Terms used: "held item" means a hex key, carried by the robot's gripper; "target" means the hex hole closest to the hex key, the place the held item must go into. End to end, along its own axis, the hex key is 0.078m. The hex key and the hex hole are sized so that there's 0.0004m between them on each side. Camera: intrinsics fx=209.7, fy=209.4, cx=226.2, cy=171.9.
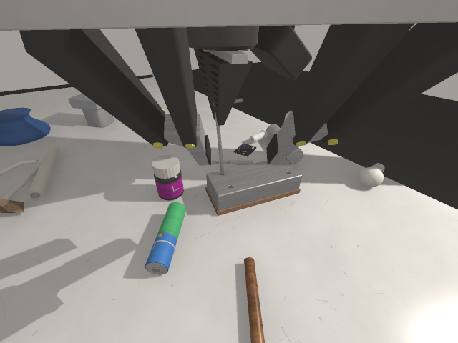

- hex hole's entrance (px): (222, 174)
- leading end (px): (222, 173)
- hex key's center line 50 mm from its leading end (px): (218, 130)
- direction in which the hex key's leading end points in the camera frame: [0.07, 0.87, 0.48]
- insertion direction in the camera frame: [-0.01, 0.81, 0.59]
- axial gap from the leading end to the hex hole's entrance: 0.4 mm
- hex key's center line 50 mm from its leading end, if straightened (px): (222, 132)
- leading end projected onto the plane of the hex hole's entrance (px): (222, 174)
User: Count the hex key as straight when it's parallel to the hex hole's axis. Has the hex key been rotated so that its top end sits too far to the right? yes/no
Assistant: no
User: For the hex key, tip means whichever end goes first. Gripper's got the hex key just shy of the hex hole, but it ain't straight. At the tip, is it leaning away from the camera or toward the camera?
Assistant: Toward
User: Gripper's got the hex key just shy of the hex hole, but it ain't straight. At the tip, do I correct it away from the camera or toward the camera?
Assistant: Away
